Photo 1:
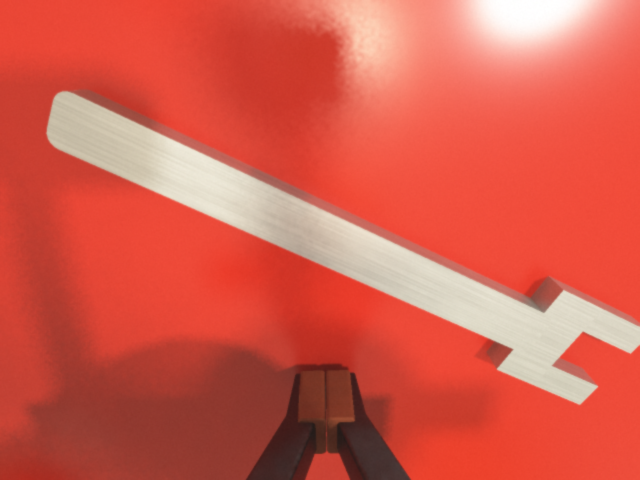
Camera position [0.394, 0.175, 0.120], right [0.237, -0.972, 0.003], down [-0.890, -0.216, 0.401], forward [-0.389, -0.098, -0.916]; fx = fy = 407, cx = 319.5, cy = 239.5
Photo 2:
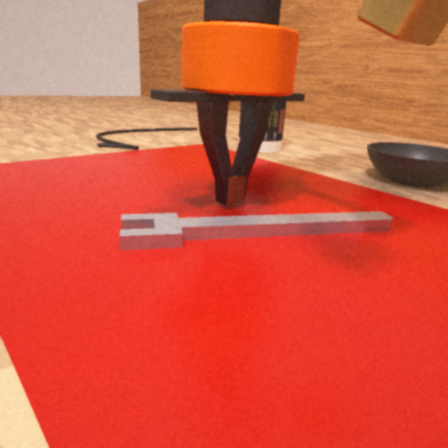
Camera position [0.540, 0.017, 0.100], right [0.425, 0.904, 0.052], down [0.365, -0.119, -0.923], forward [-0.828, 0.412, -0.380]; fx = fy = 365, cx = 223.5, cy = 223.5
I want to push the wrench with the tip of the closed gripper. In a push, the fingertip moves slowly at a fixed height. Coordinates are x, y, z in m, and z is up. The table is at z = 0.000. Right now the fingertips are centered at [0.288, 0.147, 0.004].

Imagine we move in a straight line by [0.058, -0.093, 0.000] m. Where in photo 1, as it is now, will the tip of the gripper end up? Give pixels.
[639, 306]

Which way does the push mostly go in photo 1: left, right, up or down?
right

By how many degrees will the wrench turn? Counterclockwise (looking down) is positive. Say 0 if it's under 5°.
25
